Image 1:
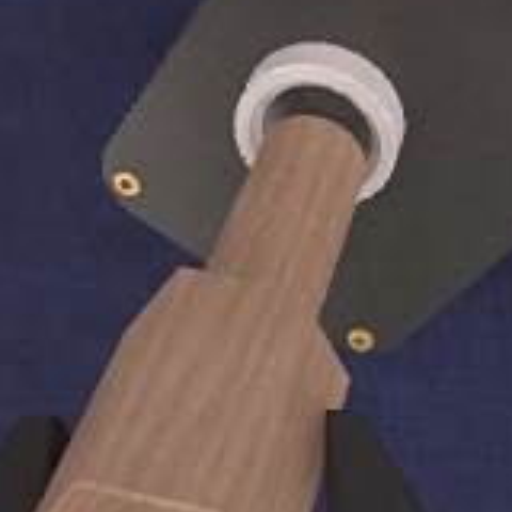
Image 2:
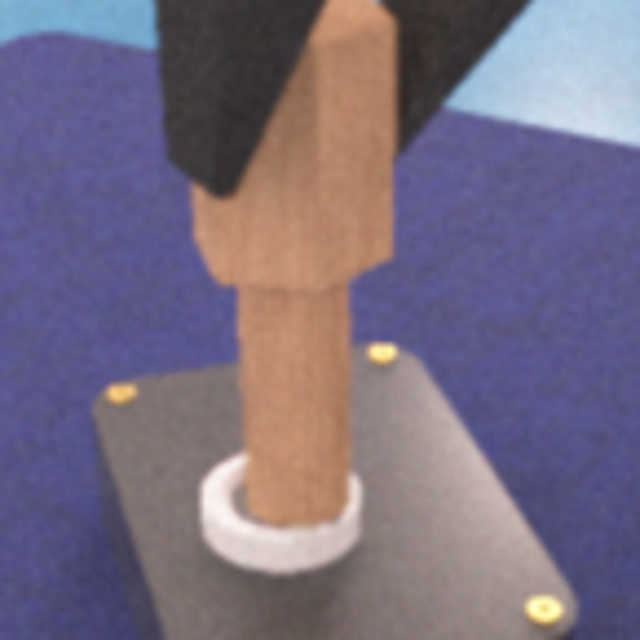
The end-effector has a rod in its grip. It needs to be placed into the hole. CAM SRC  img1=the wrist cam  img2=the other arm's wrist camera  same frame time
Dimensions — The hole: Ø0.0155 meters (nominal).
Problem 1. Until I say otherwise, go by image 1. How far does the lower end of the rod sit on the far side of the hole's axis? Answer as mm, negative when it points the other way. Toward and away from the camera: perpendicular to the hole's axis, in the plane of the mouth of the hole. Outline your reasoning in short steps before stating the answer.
Image 1: tip at (313, 162), hole at (314, 141)
Image 2: tip at (298, 497), hole at (281, 490)
Let g be the gap along the axis, d the offset away from image 1's camera, and s the offset to the right in image 1
s ≈ 0.9 mm
In image 1 it looks 2.7 mm out along the axis: 0.6 g + 0.8 d = 2.7
In image 2 it looks -1.1 mm out along the axis: 0.83 g - 0.49 d + 0.28 s = -1.1
Solving: g = 0.3 mm, d = 3.2 mm
=> 3.2

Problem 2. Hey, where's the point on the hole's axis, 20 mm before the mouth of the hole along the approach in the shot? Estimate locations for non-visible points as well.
(278, 232)

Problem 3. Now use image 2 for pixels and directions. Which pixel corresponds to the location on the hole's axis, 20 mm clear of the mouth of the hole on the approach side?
(279, 370)

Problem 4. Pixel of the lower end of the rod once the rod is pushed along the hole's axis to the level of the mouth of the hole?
(298, 499)

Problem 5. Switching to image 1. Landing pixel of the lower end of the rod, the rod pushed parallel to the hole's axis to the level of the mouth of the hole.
(313, 161)
